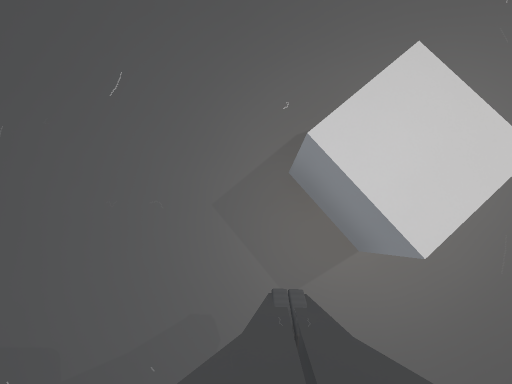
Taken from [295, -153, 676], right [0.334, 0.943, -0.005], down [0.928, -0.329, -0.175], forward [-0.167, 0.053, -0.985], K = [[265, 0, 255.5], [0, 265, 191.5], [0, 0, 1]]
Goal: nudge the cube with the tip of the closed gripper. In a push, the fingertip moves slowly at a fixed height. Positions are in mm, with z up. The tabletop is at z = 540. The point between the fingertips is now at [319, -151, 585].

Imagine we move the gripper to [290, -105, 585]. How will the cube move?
It slides along with almost no turn.
